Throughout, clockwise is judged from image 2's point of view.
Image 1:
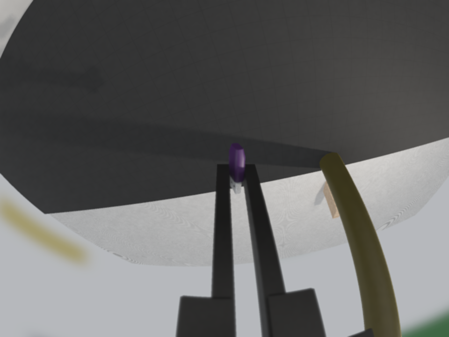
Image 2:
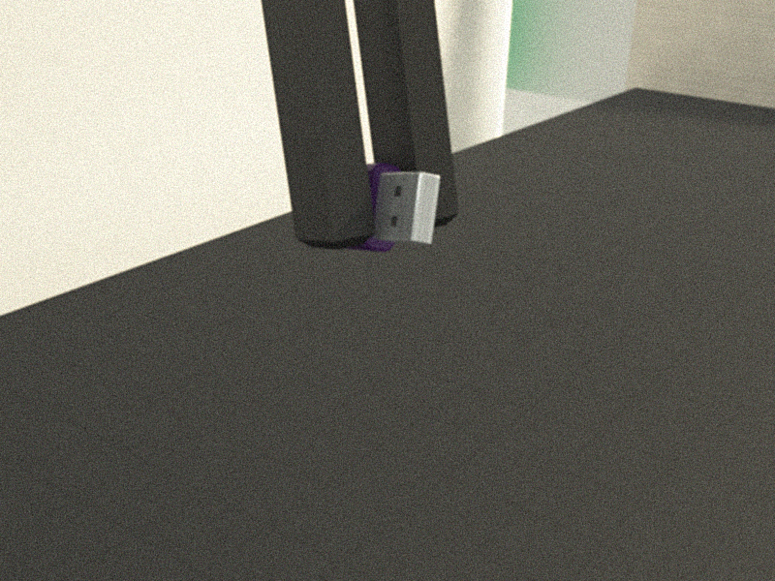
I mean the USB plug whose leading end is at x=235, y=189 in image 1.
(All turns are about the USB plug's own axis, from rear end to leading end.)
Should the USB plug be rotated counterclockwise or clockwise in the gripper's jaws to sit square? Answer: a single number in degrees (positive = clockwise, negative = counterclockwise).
-18
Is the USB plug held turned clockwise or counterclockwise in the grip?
Clockwise
